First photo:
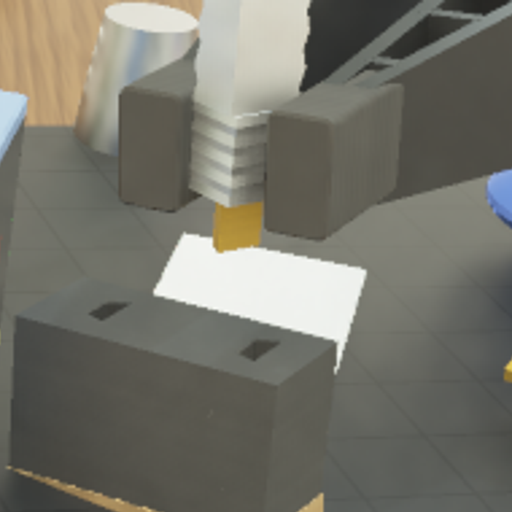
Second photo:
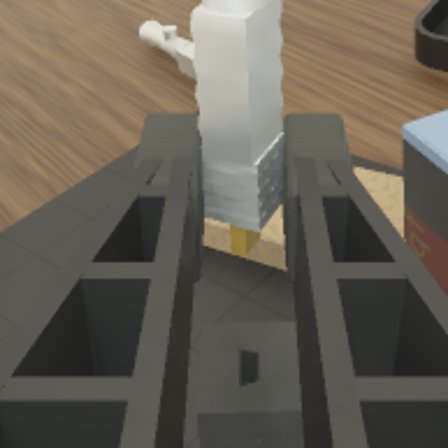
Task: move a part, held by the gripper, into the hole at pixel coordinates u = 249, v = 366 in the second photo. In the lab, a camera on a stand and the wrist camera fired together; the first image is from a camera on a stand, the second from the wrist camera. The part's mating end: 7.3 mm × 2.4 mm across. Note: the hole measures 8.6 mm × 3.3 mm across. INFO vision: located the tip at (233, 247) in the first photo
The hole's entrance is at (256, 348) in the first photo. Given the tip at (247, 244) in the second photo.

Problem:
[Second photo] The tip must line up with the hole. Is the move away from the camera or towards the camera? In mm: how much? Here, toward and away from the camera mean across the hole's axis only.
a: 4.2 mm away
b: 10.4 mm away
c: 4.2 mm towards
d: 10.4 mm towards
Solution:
d
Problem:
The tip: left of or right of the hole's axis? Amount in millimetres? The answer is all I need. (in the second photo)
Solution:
0.7 mm right
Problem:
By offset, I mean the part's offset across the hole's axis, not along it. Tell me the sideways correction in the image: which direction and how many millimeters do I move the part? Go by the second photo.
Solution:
Left, 0.7 mm
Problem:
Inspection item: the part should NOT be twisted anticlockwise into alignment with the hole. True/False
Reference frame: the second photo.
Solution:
False
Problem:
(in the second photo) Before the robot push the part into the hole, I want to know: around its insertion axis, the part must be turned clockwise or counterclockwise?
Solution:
Counterclockwise
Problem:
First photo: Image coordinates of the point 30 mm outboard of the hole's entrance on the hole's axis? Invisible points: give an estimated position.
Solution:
(276, 149)
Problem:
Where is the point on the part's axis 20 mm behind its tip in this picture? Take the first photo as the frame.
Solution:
(246, 106)
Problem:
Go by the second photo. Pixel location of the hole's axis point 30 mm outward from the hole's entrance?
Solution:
(242, 228)
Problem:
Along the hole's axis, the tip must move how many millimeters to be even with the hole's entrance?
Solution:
18.5 mm
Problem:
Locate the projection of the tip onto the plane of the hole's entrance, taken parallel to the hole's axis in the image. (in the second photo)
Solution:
(251, 323)
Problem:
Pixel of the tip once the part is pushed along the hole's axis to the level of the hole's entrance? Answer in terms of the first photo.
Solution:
(221, 369)
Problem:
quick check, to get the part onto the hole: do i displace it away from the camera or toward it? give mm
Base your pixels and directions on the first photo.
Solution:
away from the camera, 9.3 mm
